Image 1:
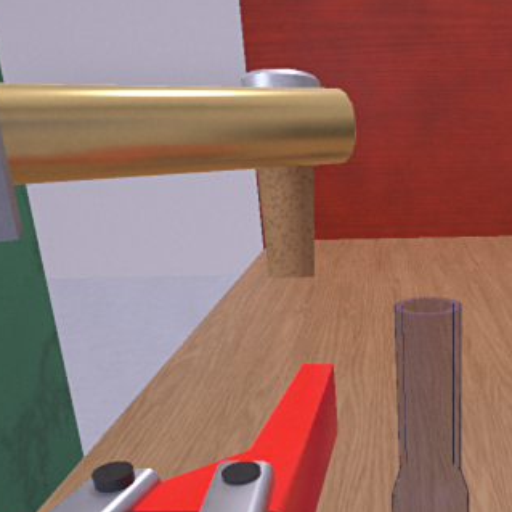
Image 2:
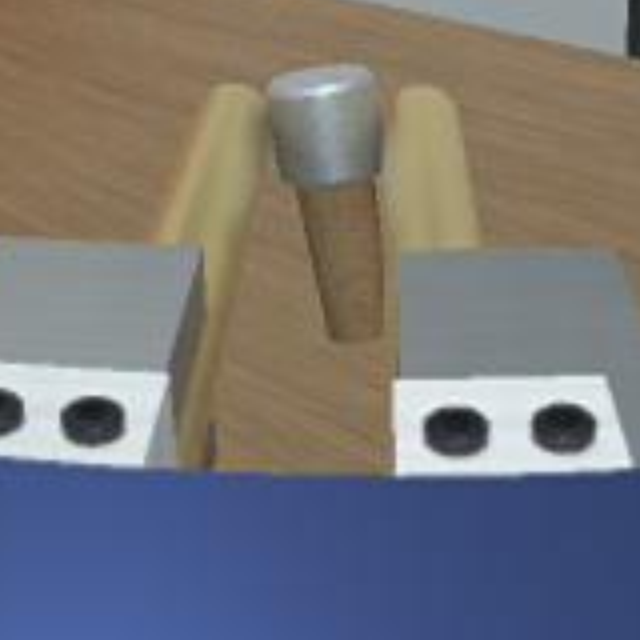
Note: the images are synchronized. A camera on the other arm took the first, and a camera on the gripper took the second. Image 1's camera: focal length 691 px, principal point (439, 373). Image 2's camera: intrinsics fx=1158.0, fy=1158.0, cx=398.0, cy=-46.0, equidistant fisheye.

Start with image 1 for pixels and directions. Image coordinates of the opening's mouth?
(427, 305)
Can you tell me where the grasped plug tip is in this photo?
(291, 277)
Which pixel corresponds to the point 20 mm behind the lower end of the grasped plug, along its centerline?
(286, 184)
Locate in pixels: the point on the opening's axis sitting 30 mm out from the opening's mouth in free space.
(426, 172)
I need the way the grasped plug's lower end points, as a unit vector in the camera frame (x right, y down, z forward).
[0.02, 0.98, 0.18]
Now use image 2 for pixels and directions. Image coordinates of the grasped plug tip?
(359, 330)
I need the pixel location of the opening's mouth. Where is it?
(455, 295)
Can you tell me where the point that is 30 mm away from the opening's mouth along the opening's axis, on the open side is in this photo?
(460, 144)
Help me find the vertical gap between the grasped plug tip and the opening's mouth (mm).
8.1 mm
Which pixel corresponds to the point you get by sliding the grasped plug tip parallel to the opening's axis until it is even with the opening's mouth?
(359, 372)
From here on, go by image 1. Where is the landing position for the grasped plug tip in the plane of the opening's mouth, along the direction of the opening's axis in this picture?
(294, 312)
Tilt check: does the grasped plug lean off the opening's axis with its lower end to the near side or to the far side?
Near side
